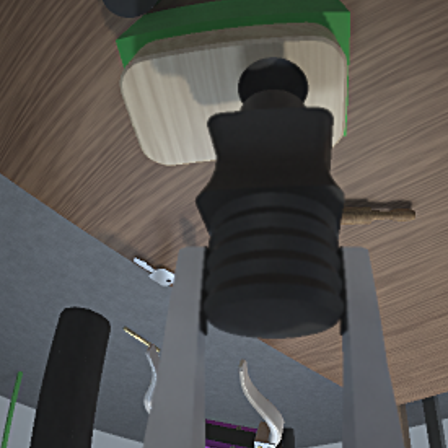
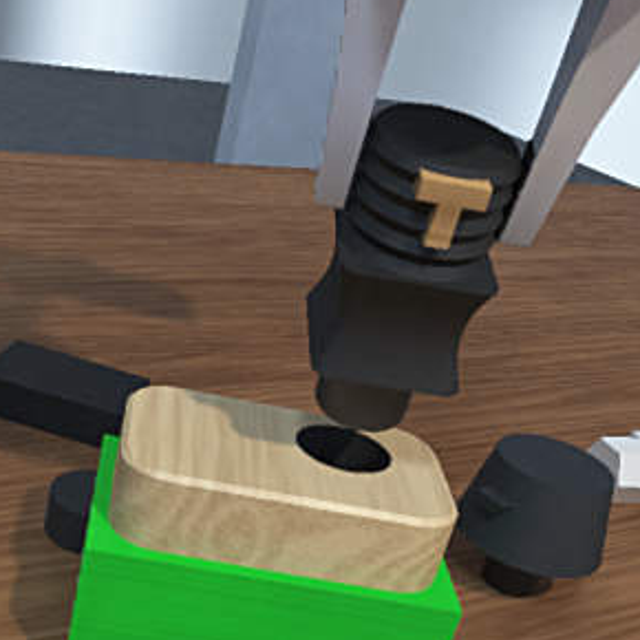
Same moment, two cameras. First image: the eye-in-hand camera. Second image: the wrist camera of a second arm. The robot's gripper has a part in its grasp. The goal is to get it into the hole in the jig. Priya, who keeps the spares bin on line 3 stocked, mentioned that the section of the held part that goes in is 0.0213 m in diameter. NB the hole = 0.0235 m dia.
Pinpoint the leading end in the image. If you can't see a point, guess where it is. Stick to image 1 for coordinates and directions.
[273, 115]

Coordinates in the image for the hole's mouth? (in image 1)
[273, 89]

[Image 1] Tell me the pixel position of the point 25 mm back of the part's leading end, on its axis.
[273, 175]

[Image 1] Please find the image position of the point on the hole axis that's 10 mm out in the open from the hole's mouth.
[273, 102]

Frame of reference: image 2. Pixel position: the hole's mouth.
[343, 448]

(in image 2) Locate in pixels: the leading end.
[359, 403]

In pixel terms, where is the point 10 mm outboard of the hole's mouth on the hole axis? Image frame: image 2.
[354, 411]

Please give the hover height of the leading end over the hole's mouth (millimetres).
13

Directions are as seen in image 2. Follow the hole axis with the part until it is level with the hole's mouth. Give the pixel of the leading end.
[344, 453]

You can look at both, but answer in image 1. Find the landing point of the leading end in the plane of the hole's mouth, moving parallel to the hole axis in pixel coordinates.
[273, 96]

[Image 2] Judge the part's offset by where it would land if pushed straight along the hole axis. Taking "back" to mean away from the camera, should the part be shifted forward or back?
back

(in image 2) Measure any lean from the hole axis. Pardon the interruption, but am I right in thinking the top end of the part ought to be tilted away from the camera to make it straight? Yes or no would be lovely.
Yes

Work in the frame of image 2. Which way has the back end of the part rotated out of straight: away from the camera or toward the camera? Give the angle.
Toward the camera, 12°
